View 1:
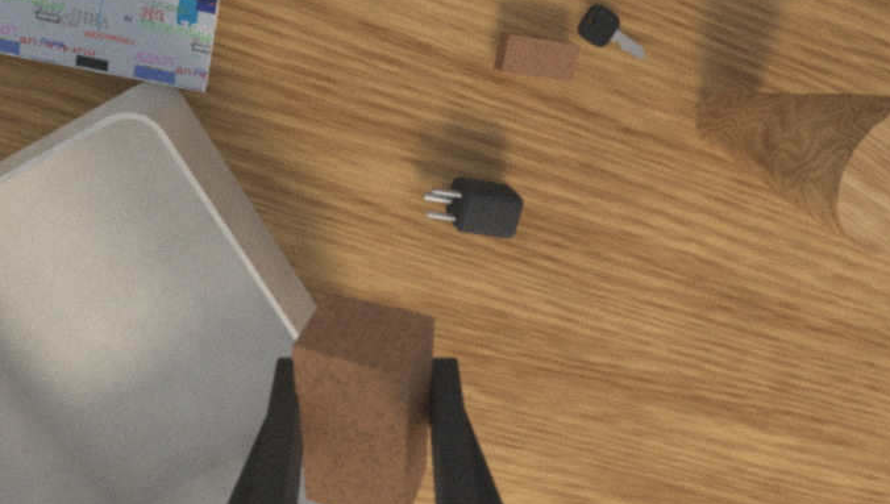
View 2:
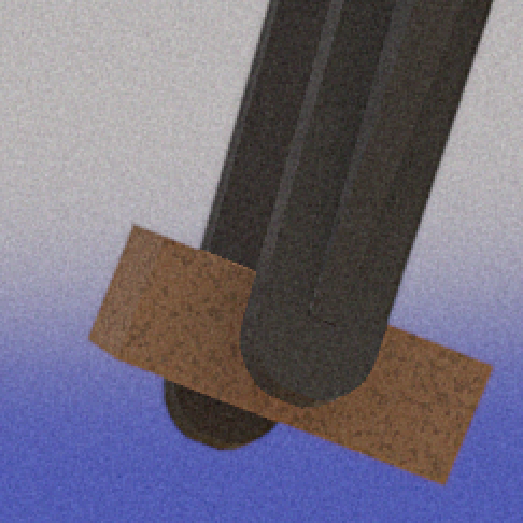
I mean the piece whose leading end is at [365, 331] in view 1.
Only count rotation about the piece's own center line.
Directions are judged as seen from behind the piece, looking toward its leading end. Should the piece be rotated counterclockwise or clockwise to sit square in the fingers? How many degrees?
clockwise, 19.9°

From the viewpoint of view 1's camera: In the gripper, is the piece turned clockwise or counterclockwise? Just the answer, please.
clockwise
